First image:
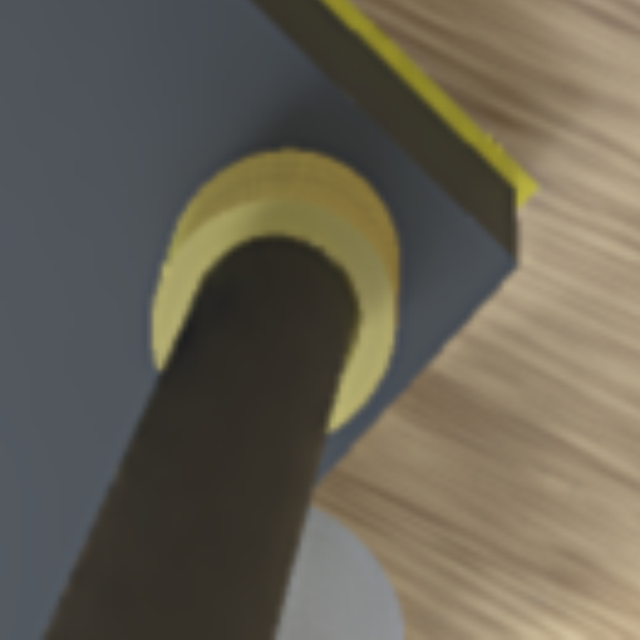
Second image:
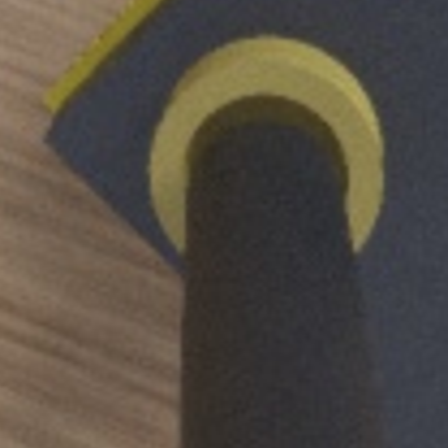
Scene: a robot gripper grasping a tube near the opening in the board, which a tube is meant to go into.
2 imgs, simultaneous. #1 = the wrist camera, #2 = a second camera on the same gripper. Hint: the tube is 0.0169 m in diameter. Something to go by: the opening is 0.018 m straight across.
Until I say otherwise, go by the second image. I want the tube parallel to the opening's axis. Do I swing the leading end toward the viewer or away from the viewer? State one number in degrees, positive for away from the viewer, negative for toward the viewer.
3
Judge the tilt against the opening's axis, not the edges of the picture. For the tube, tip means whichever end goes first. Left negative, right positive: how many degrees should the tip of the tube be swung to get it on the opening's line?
4°
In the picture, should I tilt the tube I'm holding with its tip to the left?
No
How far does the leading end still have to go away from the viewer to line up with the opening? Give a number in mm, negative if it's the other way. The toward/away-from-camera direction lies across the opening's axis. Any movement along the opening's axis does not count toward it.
-1.4
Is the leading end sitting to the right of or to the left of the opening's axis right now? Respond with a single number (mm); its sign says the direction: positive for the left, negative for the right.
-0.2
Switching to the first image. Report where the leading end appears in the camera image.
(272, 320)
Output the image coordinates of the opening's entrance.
(274, 323)
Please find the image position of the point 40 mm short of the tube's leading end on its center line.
(192, 550)
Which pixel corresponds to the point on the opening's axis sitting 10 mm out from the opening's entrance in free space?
(264, 378)
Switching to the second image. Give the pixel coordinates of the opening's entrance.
(265, 177)
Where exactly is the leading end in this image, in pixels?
(264, 196)
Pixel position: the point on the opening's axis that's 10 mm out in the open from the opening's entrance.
(261, 205)
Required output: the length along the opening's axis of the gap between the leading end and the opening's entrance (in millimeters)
2.3 mm
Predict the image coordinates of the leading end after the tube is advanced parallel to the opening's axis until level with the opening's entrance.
(265, 190)
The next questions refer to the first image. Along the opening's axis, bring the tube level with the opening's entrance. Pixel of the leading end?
(274, 309)
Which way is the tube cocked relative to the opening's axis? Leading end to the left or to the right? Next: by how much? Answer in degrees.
right, 4°
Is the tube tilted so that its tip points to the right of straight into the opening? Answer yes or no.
yes
